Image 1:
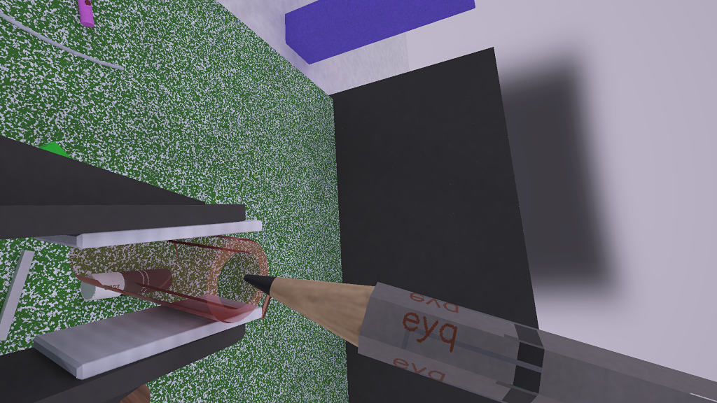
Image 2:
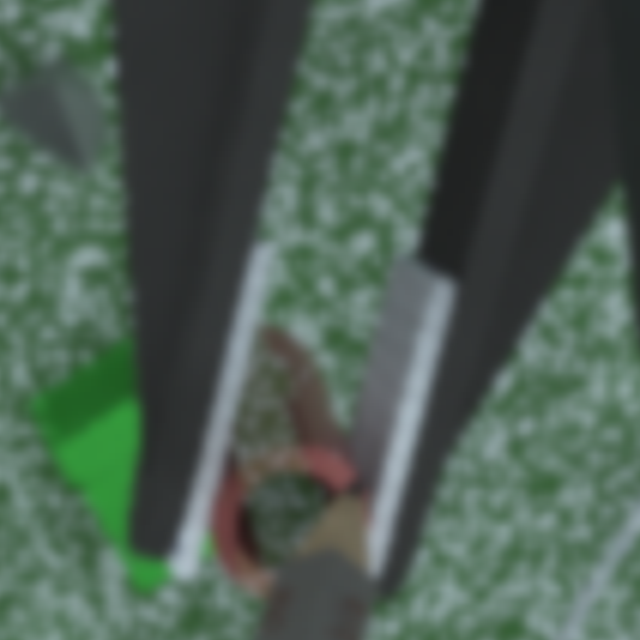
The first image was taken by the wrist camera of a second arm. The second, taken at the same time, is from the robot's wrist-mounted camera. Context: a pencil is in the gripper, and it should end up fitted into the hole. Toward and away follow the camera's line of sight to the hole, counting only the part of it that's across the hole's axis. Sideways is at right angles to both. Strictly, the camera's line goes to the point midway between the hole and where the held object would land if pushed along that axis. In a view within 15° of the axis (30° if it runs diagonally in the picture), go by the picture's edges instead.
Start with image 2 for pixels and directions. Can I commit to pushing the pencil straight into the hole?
Not yet. Tilt the pencil's back end 17° right and 6° toward the camera, pivoting on its leading end. Shift the pencil 7 mm left and 5 mm away from the camera. Then slide it straight in.
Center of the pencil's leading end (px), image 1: (245, 277)
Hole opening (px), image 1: (240, 280)
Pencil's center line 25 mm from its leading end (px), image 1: (404, 328)
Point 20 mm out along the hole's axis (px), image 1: (334, 299)
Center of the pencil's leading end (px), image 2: (355, 482)
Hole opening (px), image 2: (289, 523)
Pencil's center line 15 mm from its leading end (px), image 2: (331, 568)
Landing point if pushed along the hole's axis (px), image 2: (345, 453)
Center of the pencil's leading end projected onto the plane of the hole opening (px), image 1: (206, 269)

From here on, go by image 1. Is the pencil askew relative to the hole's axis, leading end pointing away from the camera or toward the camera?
Toward
